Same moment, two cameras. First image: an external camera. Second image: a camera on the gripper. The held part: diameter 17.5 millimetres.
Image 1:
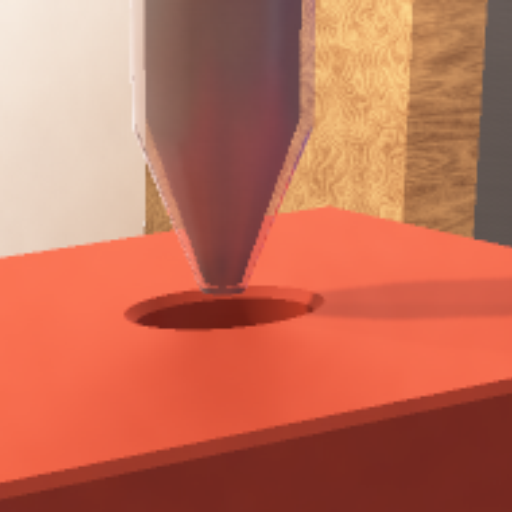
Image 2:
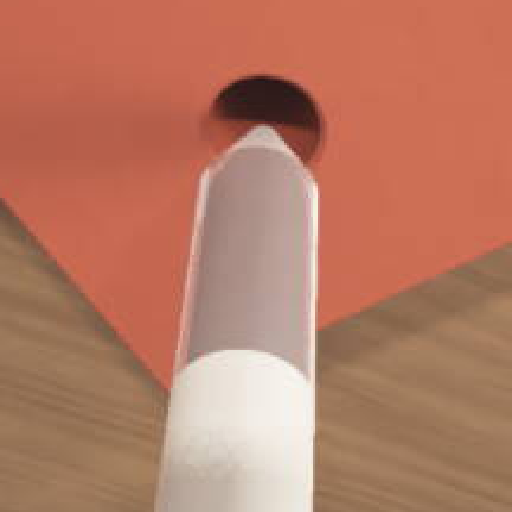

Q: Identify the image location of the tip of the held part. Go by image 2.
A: [263, 137]
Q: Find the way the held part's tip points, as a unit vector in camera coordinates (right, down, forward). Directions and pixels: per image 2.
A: [-0.02, -0.70, 0.71]
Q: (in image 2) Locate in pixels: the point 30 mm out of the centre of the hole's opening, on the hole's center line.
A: [252, 238]
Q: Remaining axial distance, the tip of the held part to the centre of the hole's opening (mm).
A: 2 mm
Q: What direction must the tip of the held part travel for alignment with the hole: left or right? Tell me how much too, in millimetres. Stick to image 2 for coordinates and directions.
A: 0 mm
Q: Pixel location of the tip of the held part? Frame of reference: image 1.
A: [222, 290]
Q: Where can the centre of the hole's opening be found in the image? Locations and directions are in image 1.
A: [224, 306]
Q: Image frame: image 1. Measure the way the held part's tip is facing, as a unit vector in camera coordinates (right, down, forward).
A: [0.00, 0.92, 0.40]
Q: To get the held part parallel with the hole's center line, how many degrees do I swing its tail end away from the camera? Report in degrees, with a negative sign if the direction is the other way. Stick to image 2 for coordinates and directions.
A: -4.0
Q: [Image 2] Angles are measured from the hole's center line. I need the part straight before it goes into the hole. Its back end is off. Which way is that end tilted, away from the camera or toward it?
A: Away from the camera.
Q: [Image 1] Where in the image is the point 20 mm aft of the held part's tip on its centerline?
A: [222, 80]
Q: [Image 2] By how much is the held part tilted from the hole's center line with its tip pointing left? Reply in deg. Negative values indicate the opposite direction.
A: +0.8
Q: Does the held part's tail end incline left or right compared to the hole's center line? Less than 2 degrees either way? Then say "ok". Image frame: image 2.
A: ok
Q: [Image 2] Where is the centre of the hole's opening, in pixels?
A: [263, 132]
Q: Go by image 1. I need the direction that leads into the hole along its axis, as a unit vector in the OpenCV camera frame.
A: [0.07, 0.91, 0.40]
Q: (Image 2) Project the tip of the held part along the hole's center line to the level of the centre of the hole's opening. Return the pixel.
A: [263, 132]
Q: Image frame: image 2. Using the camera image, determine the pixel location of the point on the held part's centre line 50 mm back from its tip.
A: [246, 355]
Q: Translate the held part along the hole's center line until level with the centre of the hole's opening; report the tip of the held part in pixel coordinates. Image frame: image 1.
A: [223, 306]
